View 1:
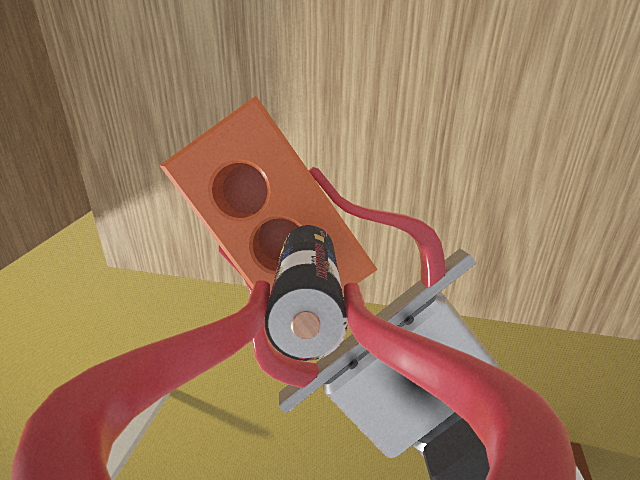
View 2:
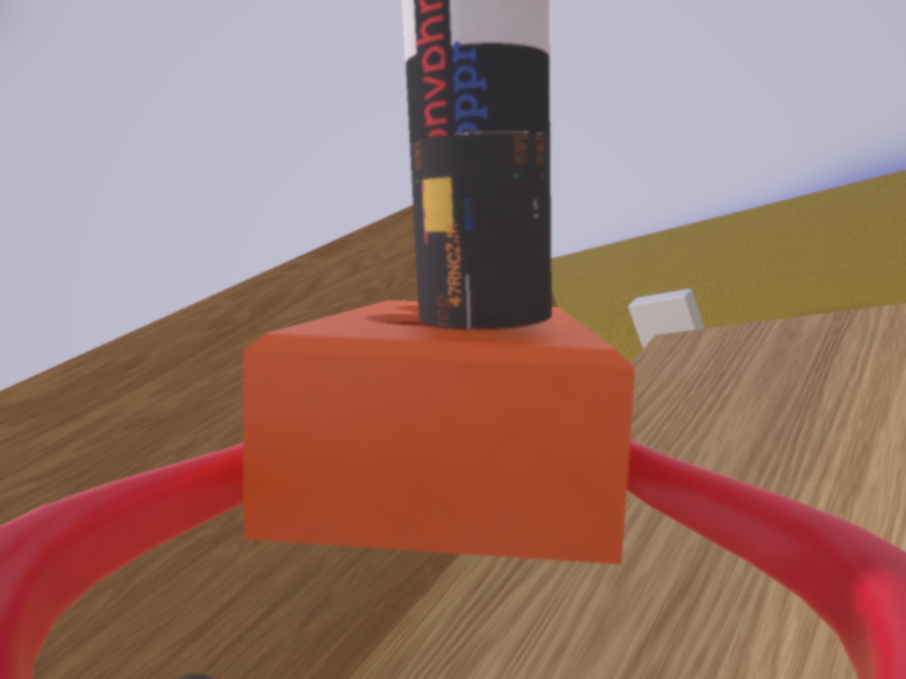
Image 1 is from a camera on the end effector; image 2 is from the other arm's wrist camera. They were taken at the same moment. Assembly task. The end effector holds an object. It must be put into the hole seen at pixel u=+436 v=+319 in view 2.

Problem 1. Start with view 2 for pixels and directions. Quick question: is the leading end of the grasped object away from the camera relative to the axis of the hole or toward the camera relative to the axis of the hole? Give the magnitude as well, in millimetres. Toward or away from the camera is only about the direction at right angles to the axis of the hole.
toward, 8.7 mm
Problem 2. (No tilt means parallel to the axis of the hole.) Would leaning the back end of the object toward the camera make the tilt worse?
Yes
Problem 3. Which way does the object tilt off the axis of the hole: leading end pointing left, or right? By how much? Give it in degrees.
right, 4°
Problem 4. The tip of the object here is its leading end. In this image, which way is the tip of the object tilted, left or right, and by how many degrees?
Right, 4 degrees
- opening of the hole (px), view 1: (279, 245)
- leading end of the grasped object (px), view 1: (308, 250)
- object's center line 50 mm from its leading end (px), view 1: (306, 295)
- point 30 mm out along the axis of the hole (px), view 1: (273, 258)
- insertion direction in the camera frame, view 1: [-0.04, -0.13, 0.99]
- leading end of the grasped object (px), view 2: (485, 318)
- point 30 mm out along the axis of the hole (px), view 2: (442, 140)
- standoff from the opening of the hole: 1.2 mm
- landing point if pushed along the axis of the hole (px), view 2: (484, 326)
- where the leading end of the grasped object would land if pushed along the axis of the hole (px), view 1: (308, 249)
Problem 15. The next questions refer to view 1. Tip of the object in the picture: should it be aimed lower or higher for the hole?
lower
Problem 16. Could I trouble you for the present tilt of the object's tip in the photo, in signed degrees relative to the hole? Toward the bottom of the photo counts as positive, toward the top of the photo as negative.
-6°
